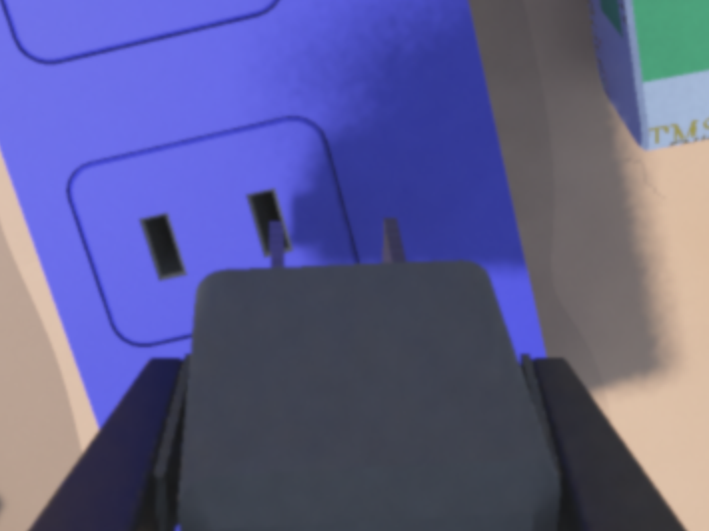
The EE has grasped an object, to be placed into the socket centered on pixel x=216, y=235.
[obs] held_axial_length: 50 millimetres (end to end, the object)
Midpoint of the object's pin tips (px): [333, 242]
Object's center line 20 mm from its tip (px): [345, 346]
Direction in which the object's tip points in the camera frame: [-0.08, -0.37, 0.93]
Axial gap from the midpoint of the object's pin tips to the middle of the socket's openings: 0.0039 m
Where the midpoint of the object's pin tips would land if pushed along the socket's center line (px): [333, 227]
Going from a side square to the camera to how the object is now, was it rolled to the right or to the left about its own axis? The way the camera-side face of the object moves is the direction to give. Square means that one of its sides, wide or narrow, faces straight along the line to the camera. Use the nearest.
Right
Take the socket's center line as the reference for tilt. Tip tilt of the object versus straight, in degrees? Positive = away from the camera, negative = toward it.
-3°
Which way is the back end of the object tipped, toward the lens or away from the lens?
Away from the lens
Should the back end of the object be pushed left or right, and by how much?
Left, 4°
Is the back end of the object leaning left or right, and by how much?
Right, 4°
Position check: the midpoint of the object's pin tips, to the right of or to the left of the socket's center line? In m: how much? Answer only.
0.0133 m right
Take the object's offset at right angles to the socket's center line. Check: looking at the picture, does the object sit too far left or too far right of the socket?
Too far right
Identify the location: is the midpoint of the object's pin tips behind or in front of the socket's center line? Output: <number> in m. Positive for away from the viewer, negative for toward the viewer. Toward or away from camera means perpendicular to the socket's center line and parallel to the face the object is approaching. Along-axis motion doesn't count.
-0.0024
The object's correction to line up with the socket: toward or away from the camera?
Away
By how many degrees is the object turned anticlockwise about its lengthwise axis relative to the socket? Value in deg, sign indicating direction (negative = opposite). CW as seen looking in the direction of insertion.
-13
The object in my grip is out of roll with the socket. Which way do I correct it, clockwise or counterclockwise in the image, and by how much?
Counterclockwise, by 13°.
